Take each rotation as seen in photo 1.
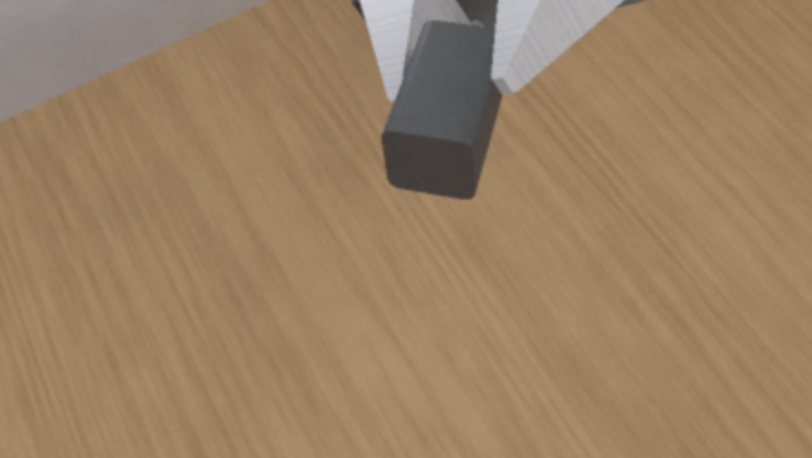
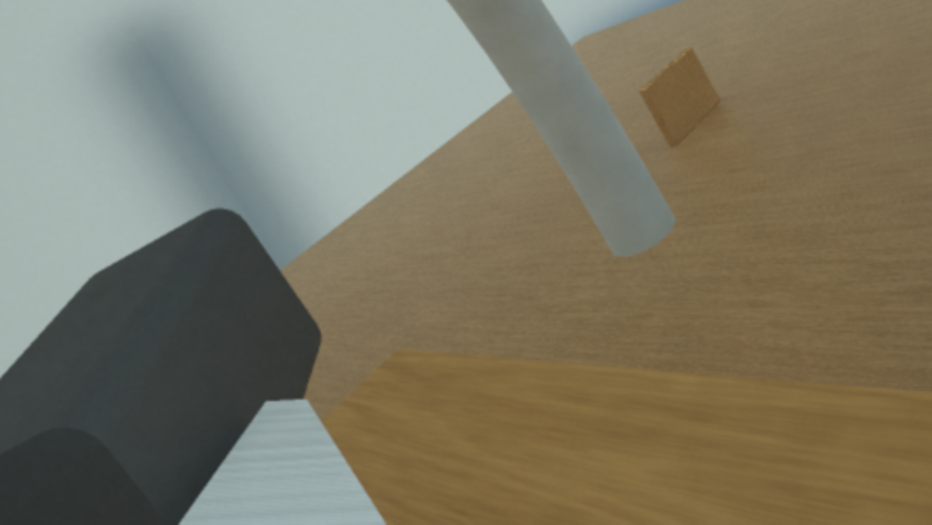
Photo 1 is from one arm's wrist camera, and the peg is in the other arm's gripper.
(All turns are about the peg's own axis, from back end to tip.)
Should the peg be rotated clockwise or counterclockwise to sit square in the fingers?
Counterclockwise

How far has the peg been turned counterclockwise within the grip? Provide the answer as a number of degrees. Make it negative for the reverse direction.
-27
